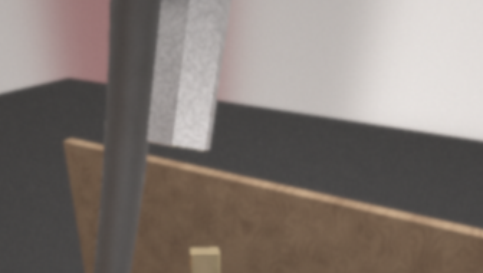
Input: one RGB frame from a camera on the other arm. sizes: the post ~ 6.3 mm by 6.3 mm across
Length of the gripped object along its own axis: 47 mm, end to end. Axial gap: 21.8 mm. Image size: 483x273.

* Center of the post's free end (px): (204, 250)
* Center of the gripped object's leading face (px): (178, 146)
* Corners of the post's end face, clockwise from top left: (190, 247), (218, 247), (220, 254), (190, 254)
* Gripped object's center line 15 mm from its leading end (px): (188, 67)
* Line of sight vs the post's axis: 76 degrees
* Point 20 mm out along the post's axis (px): (203, 155)
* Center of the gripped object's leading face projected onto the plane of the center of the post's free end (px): (182, 247)
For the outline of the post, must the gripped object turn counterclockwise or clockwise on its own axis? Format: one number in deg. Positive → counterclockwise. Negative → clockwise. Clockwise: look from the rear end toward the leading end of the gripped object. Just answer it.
10
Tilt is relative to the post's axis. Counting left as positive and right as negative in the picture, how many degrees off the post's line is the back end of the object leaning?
-10°
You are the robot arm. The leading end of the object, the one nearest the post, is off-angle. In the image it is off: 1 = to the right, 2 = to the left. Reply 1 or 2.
2
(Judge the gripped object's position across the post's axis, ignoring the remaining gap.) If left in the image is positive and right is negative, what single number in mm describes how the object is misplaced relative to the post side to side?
+5.1 mm
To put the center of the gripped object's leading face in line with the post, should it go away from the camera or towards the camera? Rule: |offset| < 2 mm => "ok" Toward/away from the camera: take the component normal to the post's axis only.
Towards
